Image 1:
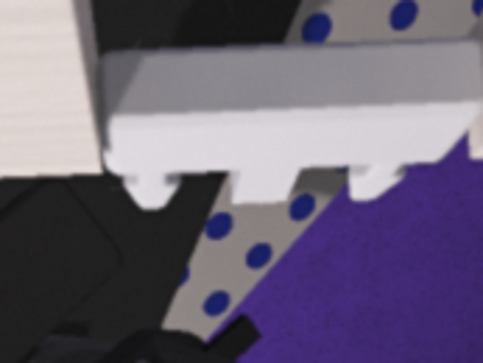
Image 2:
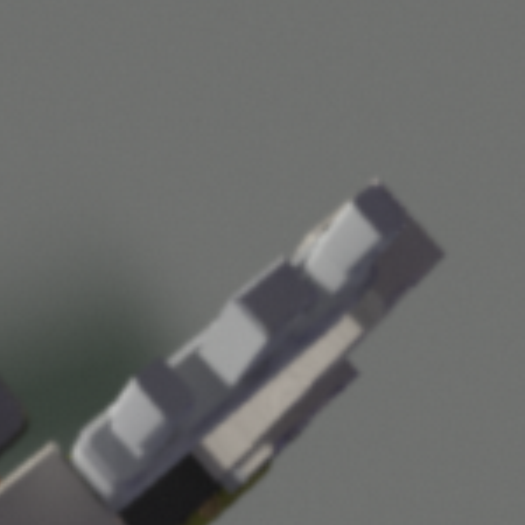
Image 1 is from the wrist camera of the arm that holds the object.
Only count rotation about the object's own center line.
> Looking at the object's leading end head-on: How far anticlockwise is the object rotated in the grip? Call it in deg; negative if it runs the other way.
0
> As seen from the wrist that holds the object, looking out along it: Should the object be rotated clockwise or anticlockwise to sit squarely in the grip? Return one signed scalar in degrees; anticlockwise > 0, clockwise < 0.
0
